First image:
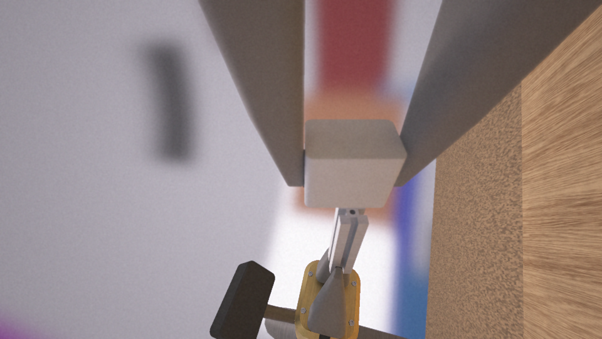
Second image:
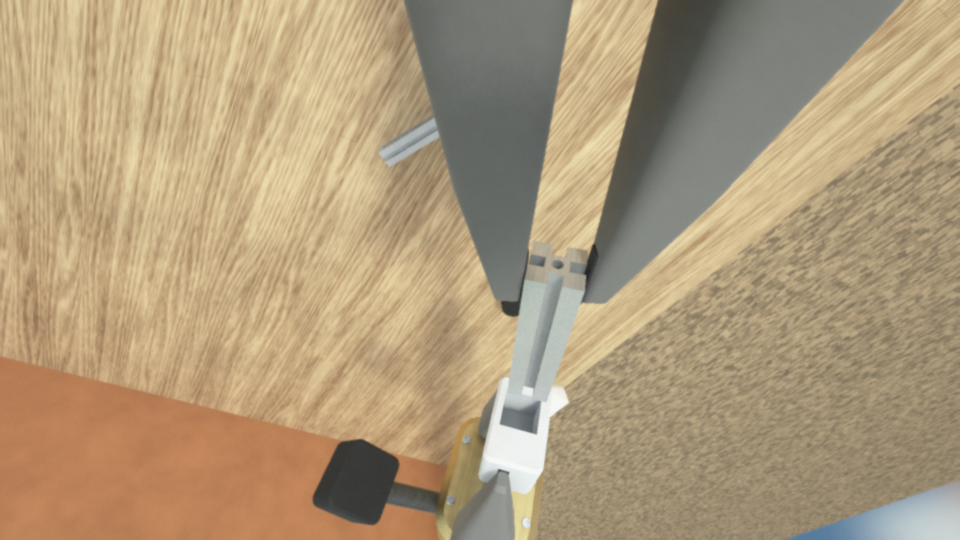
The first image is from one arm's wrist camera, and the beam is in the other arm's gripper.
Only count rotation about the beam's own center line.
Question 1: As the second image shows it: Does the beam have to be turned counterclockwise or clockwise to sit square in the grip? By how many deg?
12.9° counterclockwise
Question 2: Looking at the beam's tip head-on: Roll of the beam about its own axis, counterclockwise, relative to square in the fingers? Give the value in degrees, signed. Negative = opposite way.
12.9
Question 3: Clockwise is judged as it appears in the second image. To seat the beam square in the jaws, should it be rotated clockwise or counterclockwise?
Counterclockwise
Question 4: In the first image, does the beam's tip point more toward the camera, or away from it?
Toward
